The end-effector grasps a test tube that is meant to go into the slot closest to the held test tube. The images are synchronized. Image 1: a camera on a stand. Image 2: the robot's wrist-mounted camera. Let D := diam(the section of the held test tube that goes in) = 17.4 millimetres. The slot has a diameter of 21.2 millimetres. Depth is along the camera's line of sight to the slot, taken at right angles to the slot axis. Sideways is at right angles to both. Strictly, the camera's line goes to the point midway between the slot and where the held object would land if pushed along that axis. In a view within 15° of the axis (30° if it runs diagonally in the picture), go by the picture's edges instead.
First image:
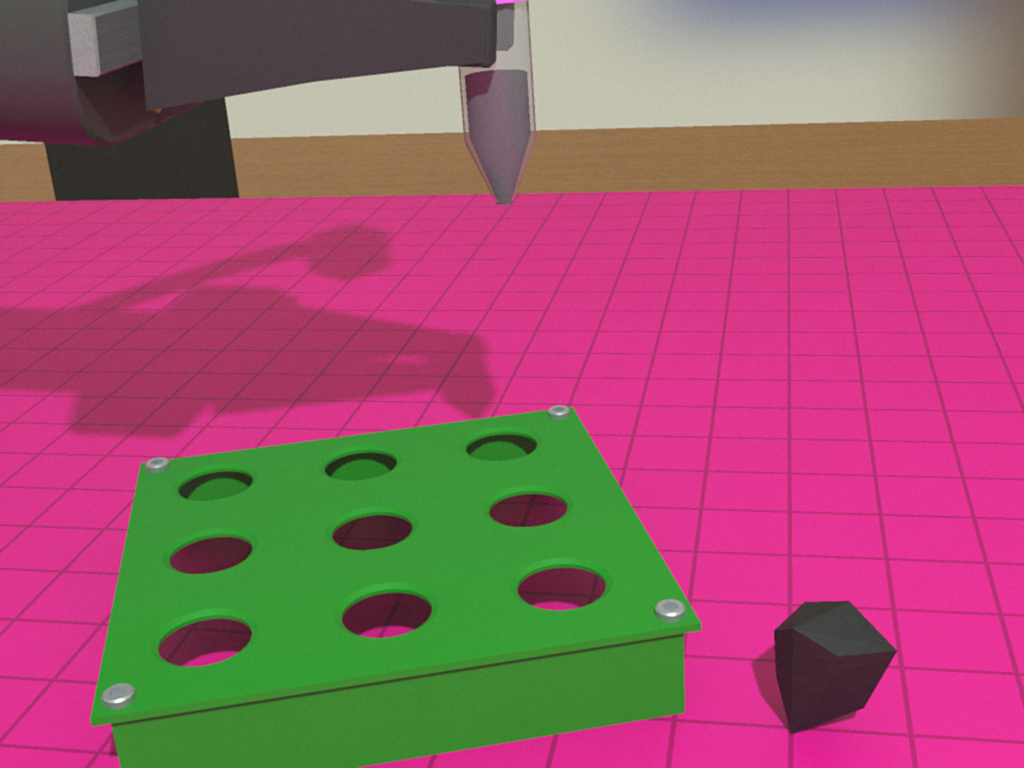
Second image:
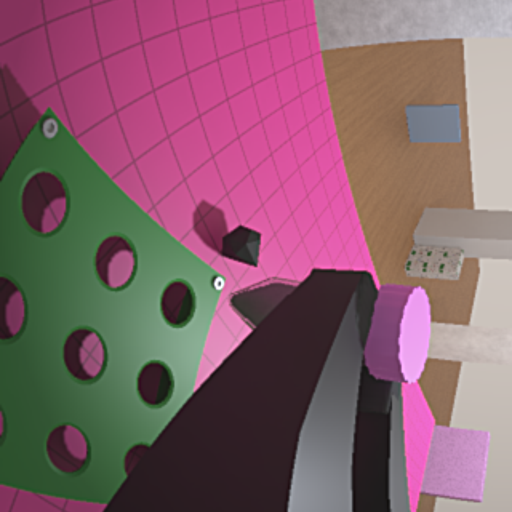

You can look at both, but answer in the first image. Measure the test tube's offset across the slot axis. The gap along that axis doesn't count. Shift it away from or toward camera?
Toward
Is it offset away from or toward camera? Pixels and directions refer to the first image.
Away
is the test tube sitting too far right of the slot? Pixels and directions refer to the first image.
no
